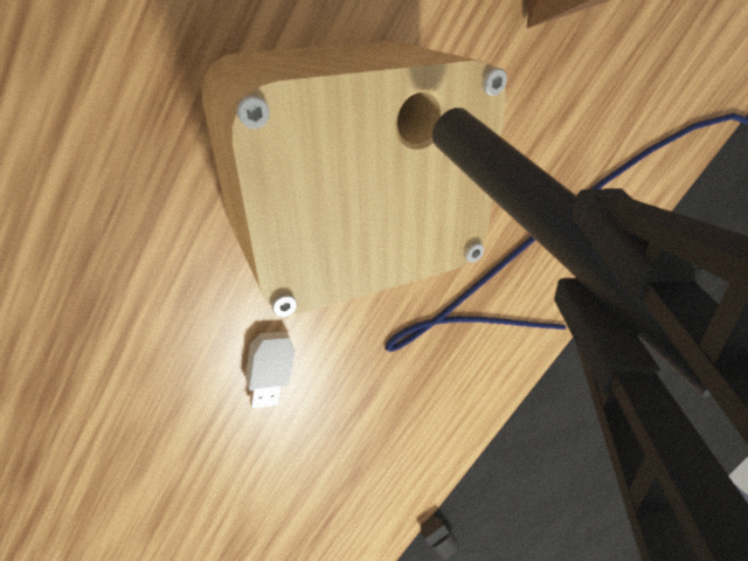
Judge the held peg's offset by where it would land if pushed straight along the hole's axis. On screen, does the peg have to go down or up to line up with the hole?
Down
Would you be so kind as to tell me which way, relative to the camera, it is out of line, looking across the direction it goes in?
Away from the camera
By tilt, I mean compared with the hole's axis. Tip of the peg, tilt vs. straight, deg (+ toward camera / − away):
5.7°
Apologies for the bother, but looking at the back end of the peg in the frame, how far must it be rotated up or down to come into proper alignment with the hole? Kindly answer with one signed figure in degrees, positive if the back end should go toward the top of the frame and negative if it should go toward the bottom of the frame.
+10.3°
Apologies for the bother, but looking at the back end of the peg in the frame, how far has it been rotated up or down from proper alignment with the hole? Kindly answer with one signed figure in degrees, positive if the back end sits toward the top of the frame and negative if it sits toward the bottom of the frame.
-10.3°
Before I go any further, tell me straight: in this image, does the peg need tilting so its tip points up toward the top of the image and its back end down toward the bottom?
No
